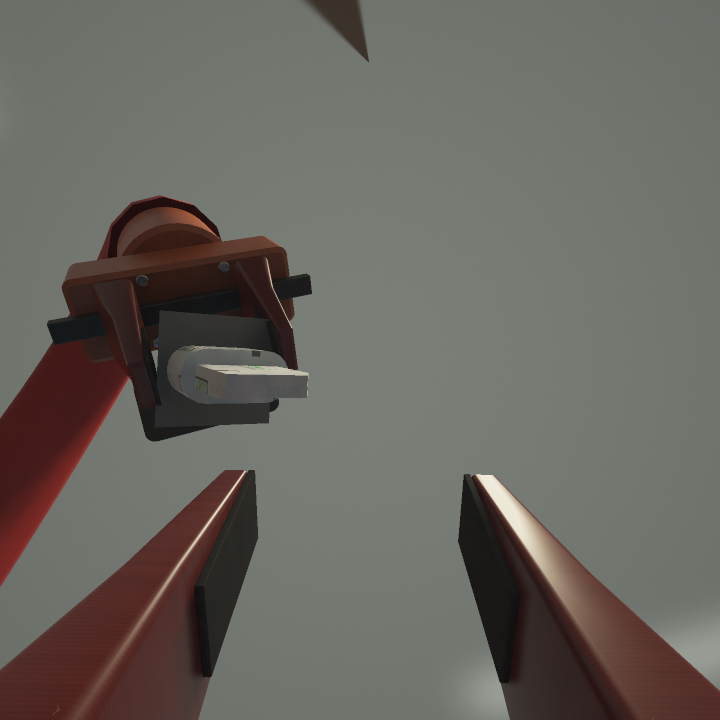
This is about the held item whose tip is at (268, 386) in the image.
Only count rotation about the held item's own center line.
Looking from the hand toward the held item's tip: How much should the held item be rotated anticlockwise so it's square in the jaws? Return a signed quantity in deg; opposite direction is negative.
-16
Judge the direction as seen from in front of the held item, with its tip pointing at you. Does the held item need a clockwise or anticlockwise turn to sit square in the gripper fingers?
anticlockwise
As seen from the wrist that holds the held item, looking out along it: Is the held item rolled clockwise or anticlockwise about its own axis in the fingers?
anticlockwise
